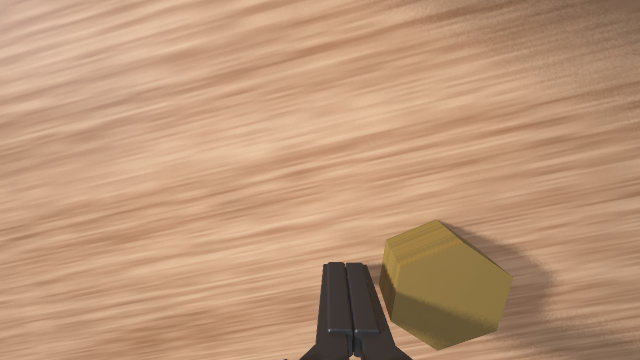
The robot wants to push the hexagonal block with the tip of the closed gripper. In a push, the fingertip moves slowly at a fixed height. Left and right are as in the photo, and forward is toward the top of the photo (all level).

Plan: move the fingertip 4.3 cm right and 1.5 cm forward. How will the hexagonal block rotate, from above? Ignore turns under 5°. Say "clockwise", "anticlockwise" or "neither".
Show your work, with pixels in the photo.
The push goes from [344, 272] to [425, 248].
In the photo, it goes mostly right.
The center of mass is at [436, 281].
The push's line passes above the center of mass.
Pushing right, above the center of mass, turns it clockwise.
Answer: clockwise
